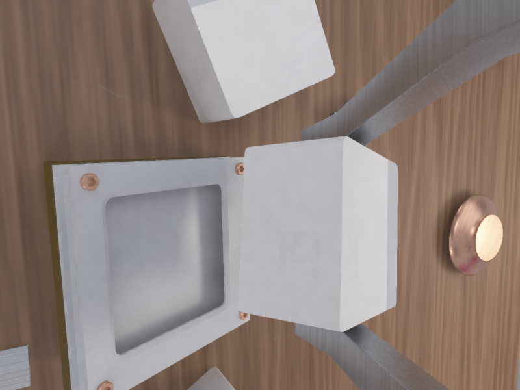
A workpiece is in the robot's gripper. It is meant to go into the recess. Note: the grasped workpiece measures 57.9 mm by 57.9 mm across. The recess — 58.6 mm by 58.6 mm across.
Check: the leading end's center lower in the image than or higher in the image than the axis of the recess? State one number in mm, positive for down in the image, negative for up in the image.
-20.5
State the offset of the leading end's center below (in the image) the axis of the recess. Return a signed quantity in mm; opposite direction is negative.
-20.5
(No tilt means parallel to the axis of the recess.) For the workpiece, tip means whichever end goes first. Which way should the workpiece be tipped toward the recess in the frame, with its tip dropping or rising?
rising
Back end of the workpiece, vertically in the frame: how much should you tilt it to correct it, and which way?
5°, down
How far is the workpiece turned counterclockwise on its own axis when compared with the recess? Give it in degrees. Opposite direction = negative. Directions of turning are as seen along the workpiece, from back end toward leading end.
-12
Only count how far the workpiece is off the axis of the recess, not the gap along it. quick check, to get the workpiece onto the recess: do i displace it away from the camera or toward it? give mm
toward the camera, 21.6 mm
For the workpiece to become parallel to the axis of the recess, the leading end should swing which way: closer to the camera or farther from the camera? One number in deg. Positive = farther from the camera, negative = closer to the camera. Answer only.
2
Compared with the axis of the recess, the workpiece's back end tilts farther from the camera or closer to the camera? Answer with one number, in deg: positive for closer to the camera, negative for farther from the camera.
-2
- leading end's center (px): [284, 229]
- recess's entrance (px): [177, 260]
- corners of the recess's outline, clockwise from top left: [106, 198], [224, 183], [227, 305], [117, 359]
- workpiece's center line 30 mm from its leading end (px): [355, 232]
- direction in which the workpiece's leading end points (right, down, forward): [-0.82, 0.02, 0.57]
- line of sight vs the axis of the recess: 42 deg
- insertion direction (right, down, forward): [-0.79, -0.06, 0.61]
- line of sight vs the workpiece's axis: 59 deg
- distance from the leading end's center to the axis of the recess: 29.8 mm
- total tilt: 5 deg
